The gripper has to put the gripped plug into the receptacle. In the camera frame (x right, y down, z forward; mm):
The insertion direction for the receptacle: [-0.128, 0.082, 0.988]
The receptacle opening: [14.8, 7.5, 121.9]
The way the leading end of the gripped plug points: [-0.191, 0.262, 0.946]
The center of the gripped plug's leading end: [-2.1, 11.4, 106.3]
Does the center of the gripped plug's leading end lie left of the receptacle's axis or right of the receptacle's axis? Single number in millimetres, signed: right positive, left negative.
-18.8

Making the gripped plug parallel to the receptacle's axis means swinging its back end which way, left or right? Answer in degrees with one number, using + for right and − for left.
-3.7

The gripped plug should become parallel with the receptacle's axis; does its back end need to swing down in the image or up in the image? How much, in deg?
10.5 degrees down

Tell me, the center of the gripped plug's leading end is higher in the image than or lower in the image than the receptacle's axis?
Lower
